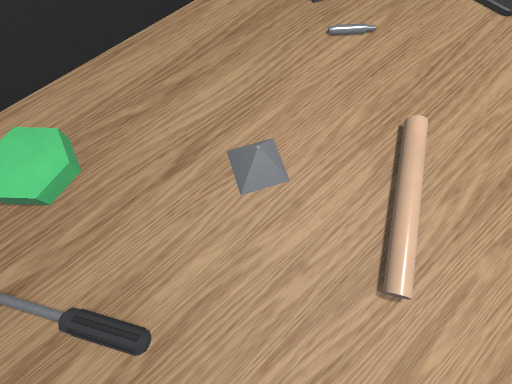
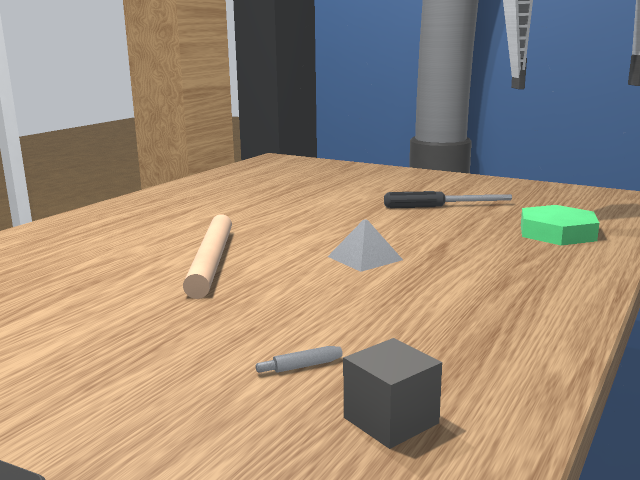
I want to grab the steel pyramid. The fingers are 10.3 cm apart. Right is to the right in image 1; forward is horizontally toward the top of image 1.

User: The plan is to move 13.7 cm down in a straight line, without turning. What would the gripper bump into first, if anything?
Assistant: The table
